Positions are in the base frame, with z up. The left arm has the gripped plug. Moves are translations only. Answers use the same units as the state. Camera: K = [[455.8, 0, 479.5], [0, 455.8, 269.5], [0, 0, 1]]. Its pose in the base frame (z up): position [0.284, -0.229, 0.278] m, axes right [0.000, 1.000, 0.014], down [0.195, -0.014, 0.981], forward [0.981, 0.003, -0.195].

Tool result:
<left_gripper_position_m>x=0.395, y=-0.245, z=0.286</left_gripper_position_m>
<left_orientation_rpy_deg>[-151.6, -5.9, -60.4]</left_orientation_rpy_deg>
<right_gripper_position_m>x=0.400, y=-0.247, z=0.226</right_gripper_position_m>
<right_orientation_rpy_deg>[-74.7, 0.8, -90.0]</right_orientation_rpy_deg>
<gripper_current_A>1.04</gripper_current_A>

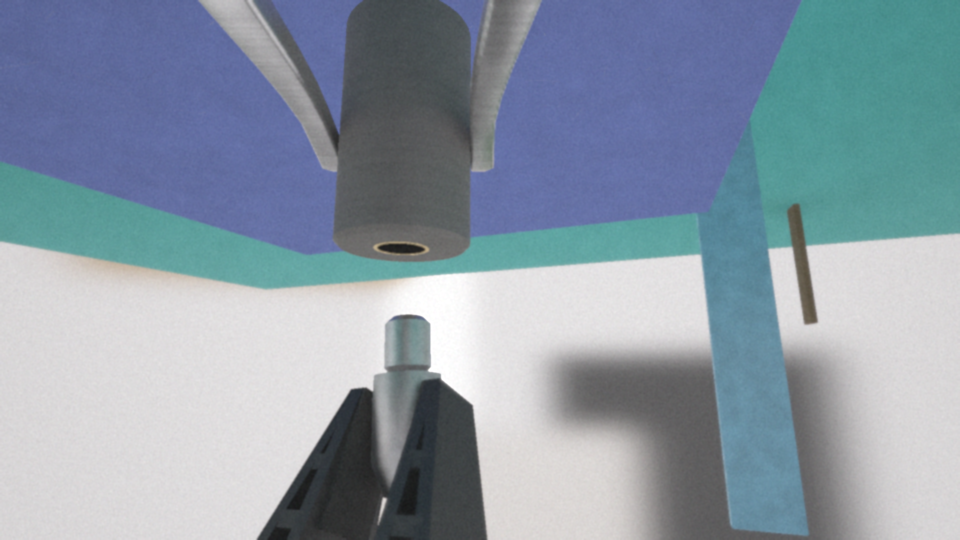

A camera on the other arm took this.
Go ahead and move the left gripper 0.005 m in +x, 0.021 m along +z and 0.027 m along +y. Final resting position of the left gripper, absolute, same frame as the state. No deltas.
x=0.400, y=-0.218, z=0.307
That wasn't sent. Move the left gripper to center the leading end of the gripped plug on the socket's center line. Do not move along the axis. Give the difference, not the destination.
x=-0.004, y=-0.002, z=0.000
